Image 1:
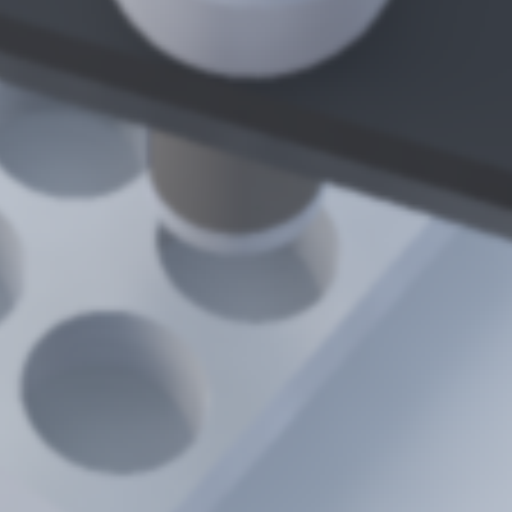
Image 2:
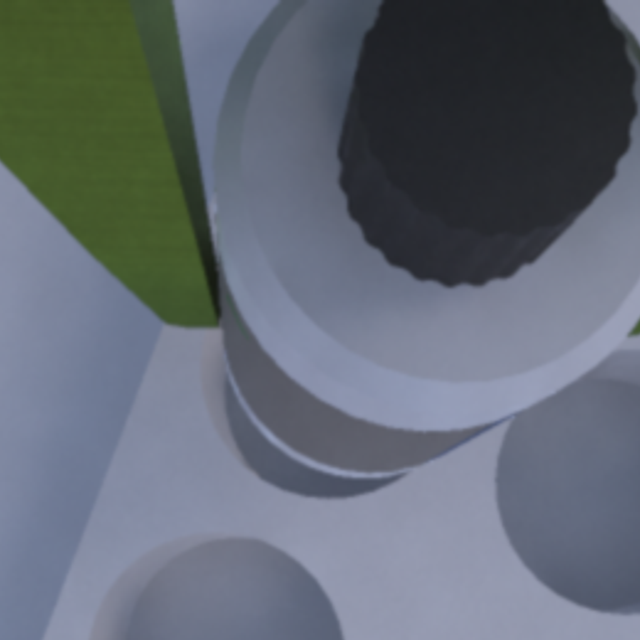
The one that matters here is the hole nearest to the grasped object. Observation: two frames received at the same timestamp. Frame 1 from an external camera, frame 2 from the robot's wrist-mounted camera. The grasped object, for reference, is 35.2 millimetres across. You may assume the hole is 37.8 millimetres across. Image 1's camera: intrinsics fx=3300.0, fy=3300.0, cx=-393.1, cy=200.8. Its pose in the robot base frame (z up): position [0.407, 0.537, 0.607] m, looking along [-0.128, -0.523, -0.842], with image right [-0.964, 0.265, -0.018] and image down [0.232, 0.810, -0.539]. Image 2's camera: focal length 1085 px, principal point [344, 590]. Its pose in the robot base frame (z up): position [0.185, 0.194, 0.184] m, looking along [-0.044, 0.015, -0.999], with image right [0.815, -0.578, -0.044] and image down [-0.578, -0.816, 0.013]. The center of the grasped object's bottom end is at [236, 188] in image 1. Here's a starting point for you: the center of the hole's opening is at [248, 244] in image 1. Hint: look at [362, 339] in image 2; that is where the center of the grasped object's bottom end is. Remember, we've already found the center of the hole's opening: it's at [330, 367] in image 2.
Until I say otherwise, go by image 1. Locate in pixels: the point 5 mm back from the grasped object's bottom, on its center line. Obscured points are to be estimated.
[236, 173]
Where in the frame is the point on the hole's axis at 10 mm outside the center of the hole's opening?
[255, 218]
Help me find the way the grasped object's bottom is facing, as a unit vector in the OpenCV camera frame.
[0.15, 0.58, 0.80]
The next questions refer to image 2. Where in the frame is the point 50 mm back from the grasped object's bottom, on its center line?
[434, 208]
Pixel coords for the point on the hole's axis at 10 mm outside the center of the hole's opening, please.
[326, 353]
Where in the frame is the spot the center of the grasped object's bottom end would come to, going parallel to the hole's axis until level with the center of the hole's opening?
[366, 368]
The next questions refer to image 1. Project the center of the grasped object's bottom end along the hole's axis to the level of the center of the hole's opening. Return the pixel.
[223, 237]
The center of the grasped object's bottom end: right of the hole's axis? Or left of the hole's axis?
Left
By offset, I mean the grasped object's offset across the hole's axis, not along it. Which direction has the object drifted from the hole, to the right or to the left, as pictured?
It has drifted to the left.
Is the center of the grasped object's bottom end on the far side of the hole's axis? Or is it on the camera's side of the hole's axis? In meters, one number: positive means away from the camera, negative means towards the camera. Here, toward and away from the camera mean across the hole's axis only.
0.0003
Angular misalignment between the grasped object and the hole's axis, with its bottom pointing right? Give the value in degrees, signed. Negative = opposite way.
8.2
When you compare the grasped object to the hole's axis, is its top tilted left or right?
Left
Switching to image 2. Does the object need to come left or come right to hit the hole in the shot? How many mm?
Left, 5.1 mm
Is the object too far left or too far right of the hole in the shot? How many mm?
Right, 5.1 mm
